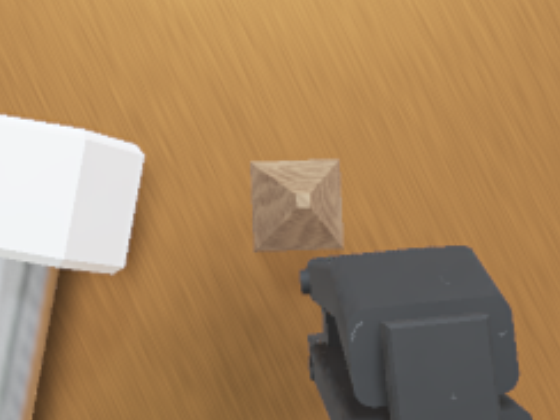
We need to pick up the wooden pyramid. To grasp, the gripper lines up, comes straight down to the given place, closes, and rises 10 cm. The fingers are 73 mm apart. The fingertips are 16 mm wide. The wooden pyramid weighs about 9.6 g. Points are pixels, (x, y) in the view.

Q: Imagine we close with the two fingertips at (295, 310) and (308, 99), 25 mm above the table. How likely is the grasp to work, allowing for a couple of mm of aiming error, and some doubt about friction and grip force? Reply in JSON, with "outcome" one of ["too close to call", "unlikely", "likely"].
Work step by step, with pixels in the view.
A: Way in: clear.
The fingers overlap it by 12 mm from their tips.
Width at the pads: 14 mm
Once gripped, the pads press on it about 20° from head-on.
Weight: about 9.6 g
Center of mass: (298, 204), 0 mm horizontally from the middle of where it's gripped
The pads can hold that.
Answer: {"outcome": "likely"}
